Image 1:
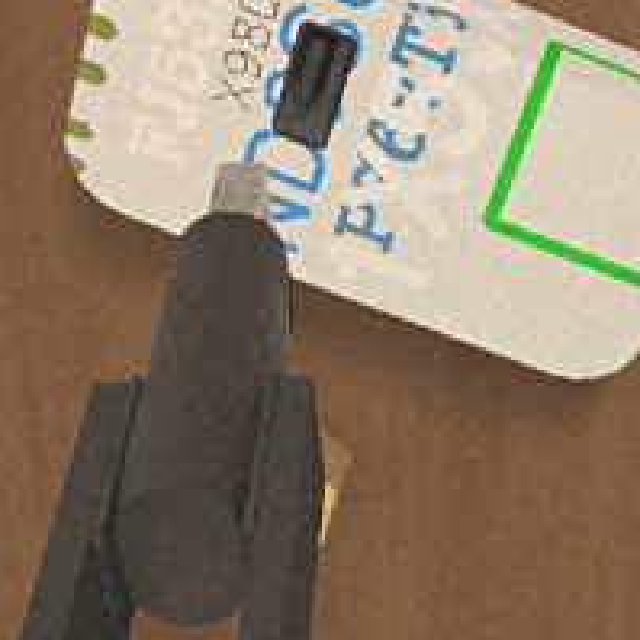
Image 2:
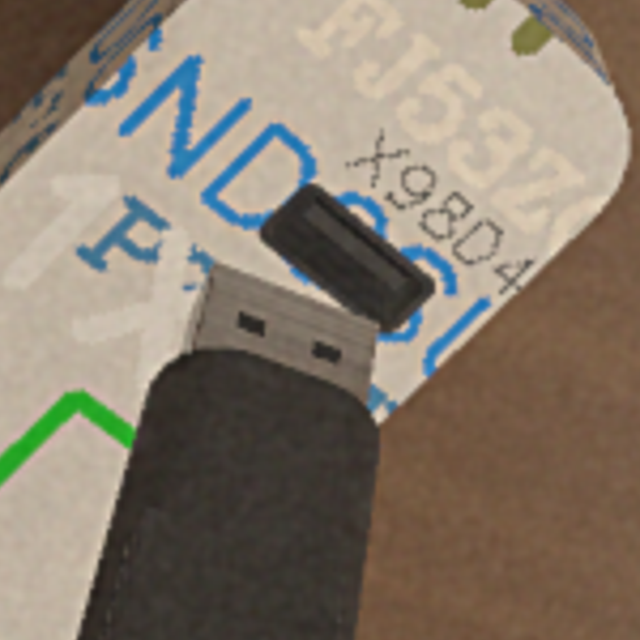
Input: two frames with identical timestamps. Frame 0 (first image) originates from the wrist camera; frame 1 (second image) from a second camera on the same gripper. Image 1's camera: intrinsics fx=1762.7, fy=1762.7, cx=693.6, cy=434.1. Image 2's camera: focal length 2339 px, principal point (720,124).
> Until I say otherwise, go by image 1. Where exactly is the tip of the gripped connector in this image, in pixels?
(249,215)

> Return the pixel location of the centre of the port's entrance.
(313,86)

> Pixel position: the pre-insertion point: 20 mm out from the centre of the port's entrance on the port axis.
(263,162)

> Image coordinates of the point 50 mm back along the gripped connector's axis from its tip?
(186,542)

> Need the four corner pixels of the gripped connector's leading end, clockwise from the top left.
(218,161), (265,160), (279,267), (234,268)

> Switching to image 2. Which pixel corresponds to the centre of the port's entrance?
(348,260)

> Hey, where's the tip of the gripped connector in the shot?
(286,315)

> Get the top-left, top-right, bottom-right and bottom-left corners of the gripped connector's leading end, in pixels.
(215,258), (380,322), (355,371), (190,309)

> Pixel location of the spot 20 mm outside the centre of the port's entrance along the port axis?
(361,386)

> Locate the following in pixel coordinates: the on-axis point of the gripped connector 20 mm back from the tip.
(247,500)

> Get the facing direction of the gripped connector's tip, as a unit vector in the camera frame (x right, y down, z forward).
[-0.05, -0.49, 0.87]

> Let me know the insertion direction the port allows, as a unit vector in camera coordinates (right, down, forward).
[-0.19, -0.38, 0.91]

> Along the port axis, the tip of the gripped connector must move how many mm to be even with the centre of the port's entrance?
18.4 mm

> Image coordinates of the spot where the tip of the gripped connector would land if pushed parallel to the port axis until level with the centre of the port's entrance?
(281,204)

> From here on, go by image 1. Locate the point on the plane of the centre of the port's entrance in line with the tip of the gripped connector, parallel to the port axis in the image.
(296,142)

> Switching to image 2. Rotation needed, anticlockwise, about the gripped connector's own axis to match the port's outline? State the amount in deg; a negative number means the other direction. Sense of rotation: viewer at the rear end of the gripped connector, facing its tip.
-20

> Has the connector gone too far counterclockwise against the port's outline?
Yes

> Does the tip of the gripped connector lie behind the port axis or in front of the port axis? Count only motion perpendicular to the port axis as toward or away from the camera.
In front

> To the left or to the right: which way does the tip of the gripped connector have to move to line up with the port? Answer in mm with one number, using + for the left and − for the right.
-4.7

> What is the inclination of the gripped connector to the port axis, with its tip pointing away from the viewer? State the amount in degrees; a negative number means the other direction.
-7

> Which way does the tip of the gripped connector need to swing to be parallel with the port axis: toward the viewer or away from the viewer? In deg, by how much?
Away, 7°

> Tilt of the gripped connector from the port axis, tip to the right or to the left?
Right

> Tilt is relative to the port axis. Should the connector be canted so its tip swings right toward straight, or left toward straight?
Left

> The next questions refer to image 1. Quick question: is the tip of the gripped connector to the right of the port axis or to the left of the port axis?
Left

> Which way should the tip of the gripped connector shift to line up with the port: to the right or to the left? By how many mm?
Right, 2.6 mm
